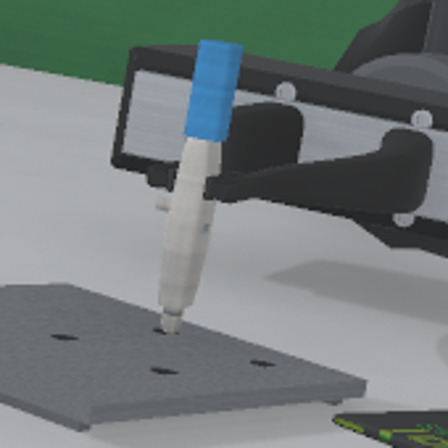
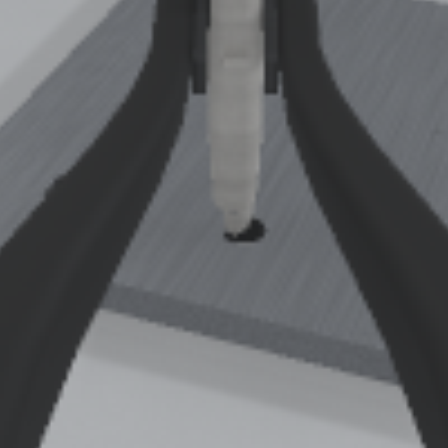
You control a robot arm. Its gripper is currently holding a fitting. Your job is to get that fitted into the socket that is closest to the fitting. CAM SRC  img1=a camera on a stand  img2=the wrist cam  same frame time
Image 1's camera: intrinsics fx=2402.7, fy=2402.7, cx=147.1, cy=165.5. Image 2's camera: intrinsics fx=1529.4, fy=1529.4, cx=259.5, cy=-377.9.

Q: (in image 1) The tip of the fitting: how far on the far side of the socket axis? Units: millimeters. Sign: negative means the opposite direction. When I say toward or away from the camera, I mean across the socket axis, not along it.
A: -0.6

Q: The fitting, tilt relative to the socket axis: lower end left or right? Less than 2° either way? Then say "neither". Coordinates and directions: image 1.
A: neither

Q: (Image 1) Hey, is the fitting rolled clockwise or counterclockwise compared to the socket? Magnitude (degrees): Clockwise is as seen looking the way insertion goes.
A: Unclear from this view: probably between 12° counterclockwise and 56° counterclockwise. A closer look or another angle would help.

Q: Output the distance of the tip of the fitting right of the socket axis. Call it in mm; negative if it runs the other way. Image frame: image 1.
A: +0.9

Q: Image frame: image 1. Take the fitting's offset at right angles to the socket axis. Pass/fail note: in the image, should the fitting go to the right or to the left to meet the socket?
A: To the left

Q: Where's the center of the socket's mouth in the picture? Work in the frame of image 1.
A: [165, 332]

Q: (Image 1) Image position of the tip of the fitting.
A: [170, 332]

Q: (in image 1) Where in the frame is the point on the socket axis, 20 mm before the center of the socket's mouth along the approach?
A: [183, 232]

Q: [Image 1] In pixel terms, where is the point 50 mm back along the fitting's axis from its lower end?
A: [214, 82]

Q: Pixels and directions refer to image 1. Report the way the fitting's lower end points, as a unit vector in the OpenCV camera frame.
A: [-0.17, 0.98, 0.12]

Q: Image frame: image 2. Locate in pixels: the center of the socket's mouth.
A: [242, 230]

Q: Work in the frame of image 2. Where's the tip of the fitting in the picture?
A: [234, 227]

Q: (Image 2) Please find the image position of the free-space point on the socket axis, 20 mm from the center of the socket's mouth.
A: [244, 82]

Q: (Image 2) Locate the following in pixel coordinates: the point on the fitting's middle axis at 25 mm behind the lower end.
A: [236, 42]

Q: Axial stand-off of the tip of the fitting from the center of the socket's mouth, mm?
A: 0.2 mm

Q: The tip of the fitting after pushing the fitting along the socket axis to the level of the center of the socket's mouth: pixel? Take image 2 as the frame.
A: [234, 228]

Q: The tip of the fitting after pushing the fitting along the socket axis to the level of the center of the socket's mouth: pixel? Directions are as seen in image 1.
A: [170, 333]
